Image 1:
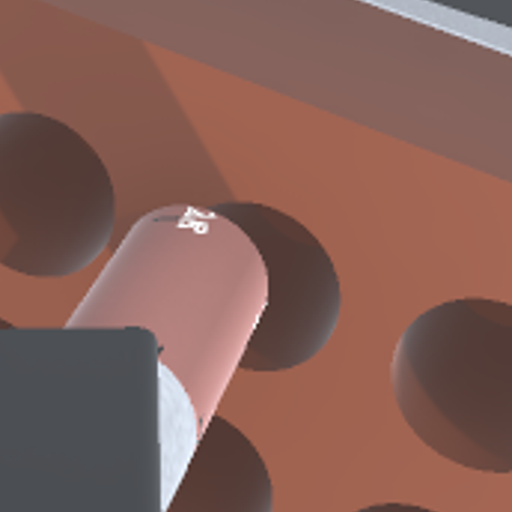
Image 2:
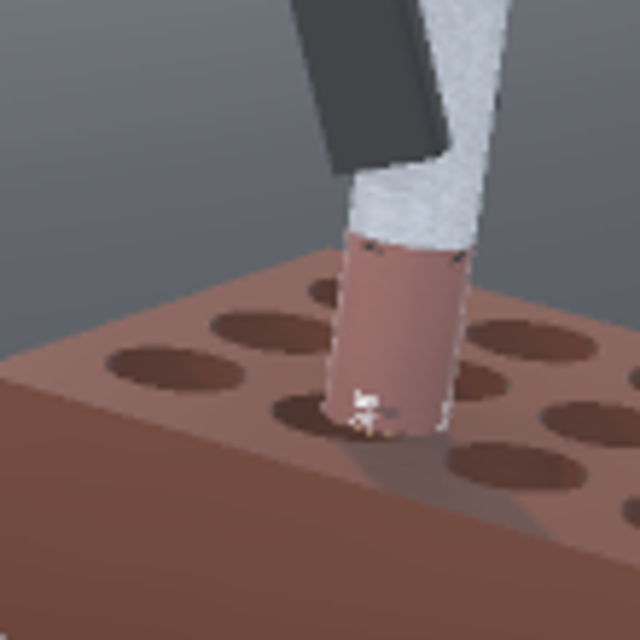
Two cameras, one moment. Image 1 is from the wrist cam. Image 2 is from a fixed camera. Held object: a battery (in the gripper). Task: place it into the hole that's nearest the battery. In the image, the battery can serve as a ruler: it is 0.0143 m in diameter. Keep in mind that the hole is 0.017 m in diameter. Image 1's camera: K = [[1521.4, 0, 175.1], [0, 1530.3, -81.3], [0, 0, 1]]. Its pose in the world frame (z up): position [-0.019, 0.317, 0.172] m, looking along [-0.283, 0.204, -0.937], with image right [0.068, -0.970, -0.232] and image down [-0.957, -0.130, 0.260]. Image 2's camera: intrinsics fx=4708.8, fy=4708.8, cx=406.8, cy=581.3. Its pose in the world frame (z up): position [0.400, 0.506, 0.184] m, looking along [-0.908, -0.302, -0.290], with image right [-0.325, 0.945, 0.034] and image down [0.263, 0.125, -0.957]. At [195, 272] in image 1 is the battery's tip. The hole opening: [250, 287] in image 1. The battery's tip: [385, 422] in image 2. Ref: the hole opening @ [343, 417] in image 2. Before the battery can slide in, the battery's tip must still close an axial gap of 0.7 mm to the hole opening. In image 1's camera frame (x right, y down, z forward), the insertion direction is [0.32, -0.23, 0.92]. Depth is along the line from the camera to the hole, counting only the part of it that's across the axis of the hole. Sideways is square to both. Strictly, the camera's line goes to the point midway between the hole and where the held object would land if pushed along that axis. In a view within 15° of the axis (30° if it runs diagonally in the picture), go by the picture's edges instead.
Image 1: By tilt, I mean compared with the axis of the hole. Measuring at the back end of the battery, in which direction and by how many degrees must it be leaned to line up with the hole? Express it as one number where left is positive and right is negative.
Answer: +3°
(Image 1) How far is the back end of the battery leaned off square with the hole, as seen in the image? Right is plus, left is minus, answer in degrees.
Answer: 3°
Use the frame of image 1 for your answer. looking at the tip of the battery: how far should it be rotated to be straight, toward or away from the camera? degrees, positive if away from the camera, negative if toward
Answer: +4°
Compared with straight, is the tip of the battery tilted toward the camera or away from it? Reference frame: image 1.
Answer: The tip is tilted 4° toward the camera.
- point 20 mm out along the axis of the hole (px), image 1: [182, 399]
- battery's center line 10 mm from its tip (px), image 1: [160, 332]
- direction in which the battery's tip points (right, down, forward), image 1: [0.32, -0.32, 0.89]
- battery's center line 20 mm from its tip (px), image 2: [409, 250]
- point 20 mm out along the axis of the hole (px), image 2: [362, 249]
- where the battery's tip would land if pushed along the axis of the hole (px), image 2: [384, 428]
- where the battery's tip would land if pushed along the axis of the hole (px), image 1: [197, 268]
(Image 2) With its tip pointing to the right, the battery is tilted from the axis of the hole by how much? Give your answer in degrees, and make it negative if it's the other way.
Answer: -1
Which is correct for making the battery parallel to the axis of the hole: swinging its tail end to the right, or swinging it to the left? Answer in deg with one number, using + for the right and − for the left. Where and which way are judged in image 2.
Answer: -1
